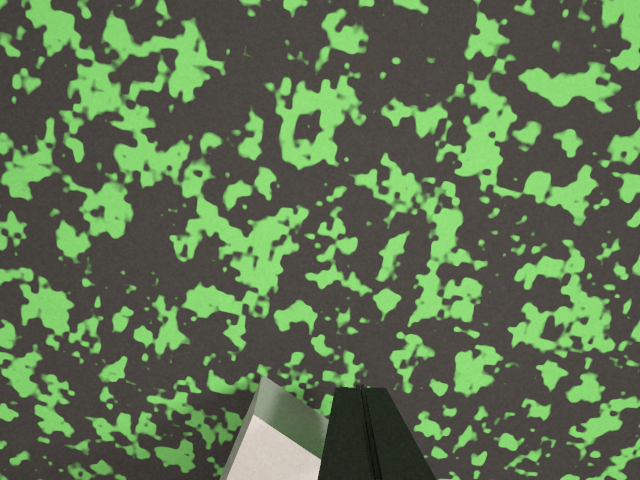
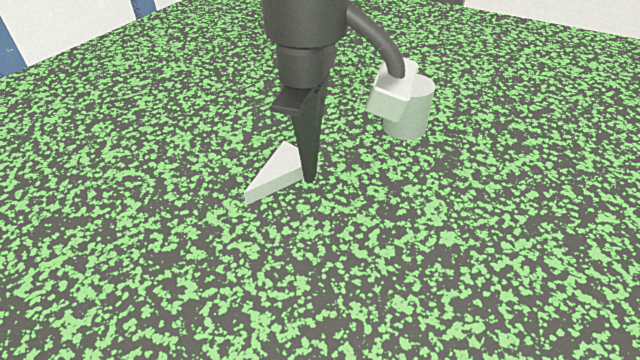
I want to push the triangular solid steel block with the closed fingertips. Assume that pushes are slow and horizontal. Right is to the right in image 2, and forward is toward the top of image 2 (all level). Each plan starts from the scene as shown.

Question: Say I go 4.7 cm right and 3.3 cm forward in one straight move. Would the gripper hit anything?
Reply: No

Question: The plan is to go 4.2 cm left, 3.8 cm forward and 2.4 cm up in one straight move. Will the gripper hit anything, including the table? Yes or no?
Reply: Yes

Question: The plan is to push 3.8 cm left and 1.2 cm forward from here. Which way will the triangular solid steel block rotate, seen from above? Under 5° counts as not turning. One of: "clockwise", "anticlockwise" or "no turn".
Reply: clockwise
